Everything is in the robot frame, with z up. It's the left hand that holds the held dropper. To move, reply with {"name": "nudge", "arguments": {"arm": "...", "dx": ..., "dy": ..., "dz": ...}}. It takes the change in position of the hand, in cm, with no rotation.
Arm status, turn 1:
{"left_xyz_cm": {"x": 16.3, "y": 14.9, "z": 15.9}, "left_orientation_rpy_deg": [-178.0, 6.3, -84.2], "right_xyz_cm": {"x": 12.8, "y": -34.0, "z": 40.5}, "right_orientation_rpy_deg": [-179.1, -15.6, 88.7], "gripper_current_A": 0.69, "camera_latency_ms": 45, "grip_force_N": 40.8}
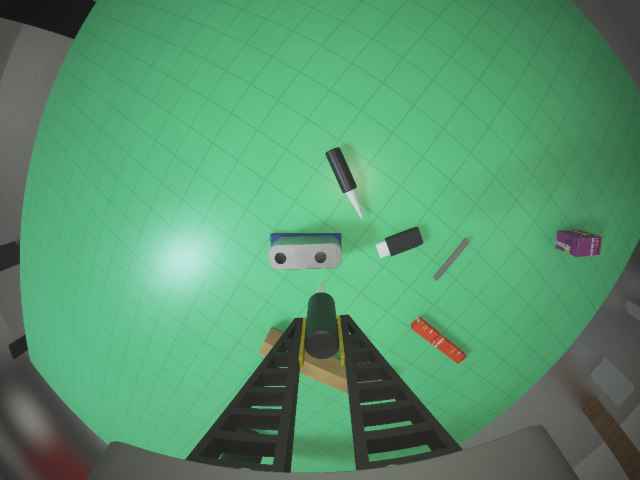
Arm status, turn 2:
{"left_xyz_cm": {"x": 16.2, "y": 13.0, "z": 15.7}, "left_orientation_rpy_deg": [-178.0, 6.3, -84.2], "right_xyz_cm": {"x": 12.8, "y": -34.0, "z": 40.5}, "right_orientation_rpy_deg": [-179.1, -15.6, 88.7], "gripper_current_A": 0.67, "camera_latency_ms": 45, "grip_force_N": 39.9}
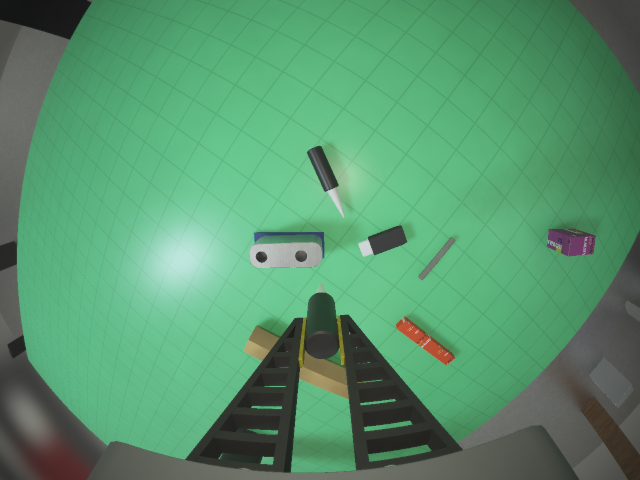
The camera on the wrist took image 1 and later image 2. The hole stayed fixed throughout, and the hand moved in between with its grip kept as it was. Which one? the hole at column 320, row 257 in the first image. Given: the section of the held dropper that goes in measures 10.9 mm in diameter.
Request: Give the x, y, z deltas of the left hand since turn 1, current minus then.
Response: {"x": -0.1, "y": -1.9, "z": -0.2}
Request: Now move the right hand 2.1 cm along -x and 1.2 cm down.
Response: {"name": "nudge", "arguments": {"arm": "right", "dx": -2.1, "dy": 0.0, "dz": -1.2}}
